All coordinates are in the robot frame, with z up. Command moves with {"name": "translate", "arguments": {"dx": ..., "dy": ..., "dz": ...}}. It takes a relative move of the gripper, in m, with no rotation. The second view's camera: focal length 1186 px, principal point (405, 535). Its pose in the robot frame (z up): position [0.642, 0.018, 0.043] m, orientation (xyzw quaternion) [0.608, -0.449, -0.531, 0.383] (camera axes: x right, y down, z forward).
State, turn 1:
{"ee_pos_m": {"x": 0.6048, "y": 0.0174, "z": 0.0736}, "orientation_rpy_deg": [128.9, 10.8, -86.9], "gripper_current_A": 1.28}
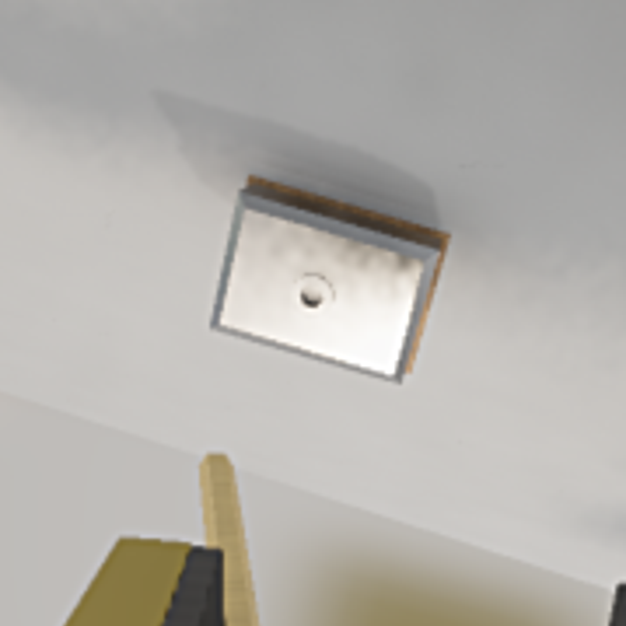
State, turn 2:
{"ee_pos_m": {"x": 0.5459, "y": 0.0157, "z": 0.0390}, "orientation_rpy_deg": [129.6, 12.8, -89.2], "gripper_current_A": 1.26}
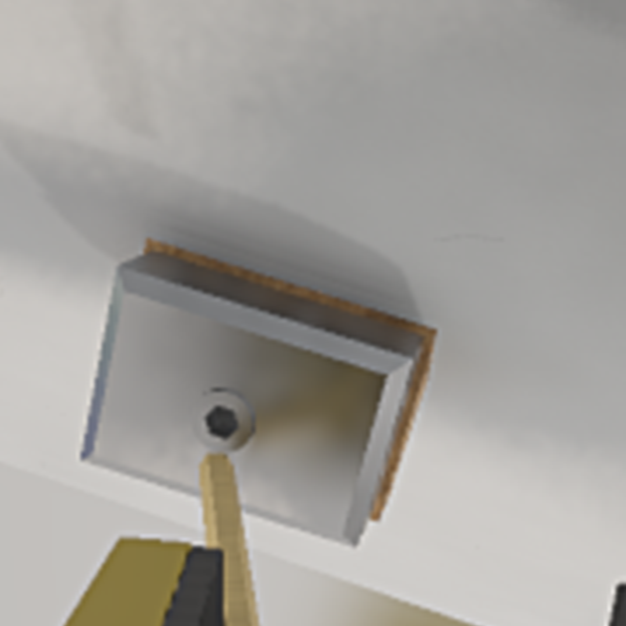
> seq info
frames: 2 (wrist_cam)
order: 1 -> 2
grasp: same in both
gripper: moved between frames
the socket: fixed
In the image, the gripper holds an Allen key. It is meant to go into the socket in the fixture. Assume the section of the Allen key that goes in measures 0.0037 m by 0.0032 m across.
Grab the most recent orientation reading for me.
[129.6, 12.8, -89.2]
